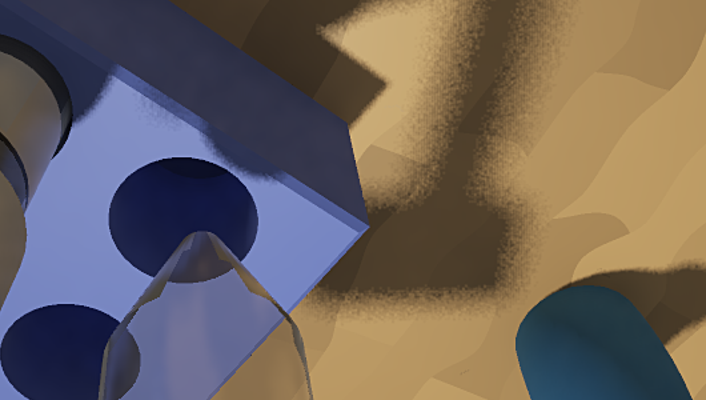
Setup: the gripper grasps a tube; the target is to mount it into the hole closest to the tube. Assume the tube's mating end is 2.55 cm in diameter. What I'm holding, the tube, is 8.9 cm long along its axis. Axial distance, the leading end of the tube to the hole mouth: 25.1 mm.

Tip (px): [201, 247]
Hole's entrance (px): [183, 222]
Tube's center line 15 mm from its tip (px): [203, 319]
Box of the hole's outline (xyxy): [108, 157, 258, 283]
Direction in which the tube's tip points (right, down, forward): [-0.14, -0.47, 0.87]
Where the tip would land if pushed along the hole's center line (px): [210, 166]
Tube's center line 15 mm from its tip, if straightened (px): [193, 312]

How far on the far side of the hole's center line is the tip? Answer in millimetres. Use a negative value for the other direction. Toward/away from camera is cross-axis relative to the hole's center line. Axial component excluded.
-12.4

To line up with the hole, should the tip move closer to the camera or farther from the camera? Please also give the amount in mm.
12.4 mm farther

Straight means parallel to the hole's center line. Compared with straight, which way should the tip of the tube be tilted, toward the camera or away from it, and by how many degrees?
Away from the camera, 4°

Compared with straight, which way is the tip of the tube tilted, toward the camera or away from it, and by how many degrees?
Toward the camera, 4°
